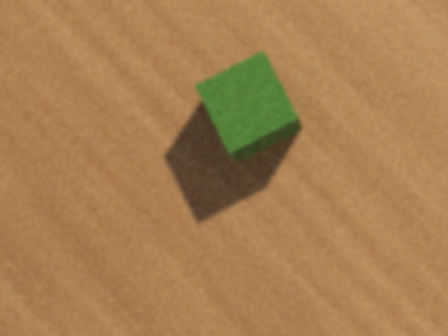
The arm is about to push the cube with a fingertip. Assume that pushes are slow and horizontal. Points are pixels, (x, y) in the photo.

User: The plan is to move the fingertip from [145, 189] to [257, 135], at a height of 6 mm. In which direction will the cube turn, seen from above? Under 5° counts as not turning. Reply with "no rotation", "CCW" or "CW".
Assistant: CCW
